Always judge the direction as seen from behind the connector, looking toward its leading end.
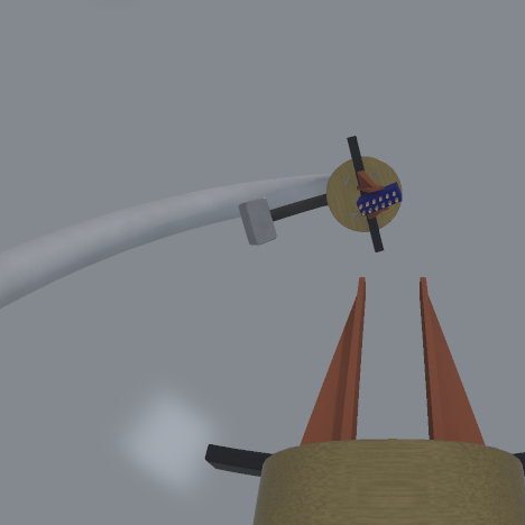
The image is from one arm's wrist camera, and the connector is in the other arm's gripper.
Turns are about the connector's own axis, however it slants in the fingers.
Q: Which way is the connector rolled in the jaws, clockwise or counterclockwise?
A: Clockwise
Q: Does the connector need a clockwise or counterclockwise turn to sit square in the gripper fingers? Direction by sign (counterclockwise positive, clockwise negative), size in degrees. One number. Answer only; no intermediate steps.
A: +9
